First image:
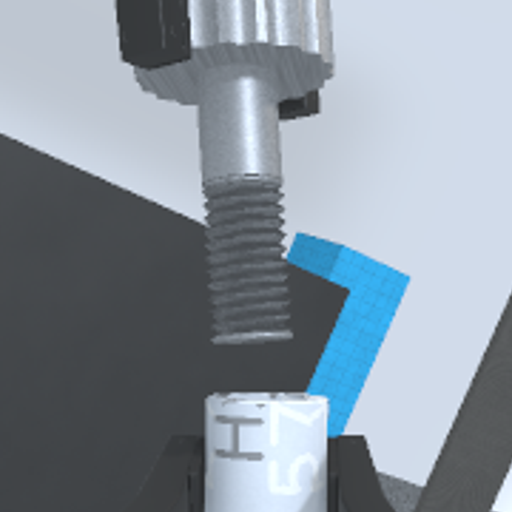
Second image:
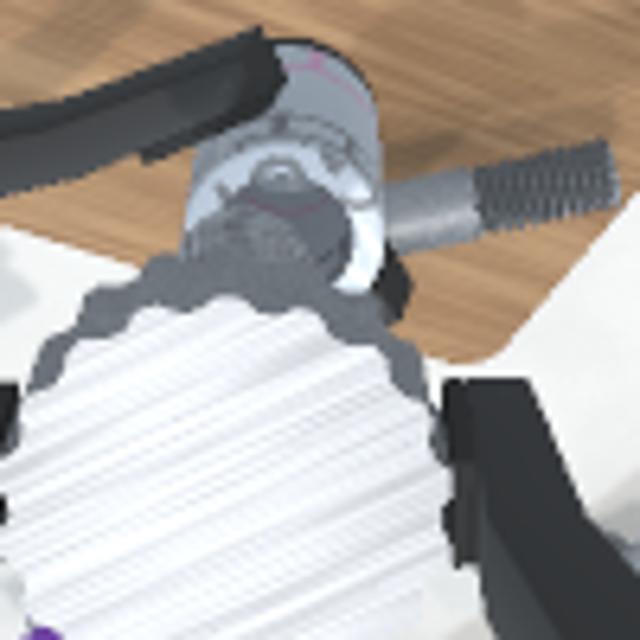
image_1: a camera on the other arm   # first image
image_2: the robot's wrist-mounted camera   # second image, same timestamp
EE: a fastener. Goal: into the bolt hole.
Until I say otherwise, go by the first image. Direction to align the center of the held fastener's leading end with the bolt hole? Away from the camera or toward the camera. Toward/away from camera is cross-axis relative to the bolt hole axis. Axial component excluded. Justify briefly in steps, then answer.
The first image: leading end at (252, 340), bolt hole at (267, 396)
The second image: leading end at (243, 271), bolt hole at (283, 239)
Let g be the gap along the axis, d the offset away from the first image's camera, and s the offset to the right in the first image
s ≈ -3.0 mm
In the first image it looks 10.7 mm out along the axis: 1.0 g + 0.08 d = 10.7
In the second image it looks -4.4 mm across the axis (right is positive): 0.81 d + 0.58 s = -4.4
Solving: g = 11.0 mm, d = -3.3 mm
Final answer: Away

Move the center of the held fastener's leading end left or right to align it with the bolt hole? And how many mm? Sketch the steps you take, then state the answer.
Leading end at (252, 340), bolt hole at (267, 396)
Gap along the axis ≈ 11.0 mm
Pushed straight in, it lands at (251, 398)
Its miss has a component of 15.7 px left
Scale that way ≈ 5.16 px/mm
Offset = 15.7 / 5.16 = 3.0 mm
Final answer: 3.0 mm right

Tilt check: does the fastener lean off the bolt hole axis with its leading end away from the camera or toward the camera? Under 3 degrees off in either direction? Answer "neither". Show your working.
Leading end at (252, 340)
50 mm back along its center line: (236, 82)
If it were straight, that would be at (256, 76)
The difference has a component of 4.6 px away from the camera
At about 1.35 px/mm, that's 4.6 / 1.35 = 3.4 mm
Its tail end leans asin(3.4 / 50) = 4° that way, so its leading end points toward the camera
Final answer: Toward
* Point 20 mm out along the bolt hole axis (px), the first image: (269, 294)
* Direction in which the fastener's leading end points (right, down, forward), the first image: [0.07, 1.00, -0.02]
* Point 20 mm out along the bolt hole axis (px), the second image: (280, 312)
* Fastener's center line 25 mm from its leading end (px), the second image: (237, 348)
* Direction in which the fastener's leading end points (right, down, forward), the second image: [-0.01, -0.30, 0.95]
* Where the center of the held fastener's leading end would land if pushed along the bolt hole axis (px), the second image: (246, 233)

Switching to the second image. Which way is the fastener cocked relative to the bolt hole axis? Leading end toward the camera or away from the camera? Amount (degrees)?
6 degrees away

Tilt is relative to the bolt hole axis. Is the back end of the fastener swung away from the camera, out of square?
No
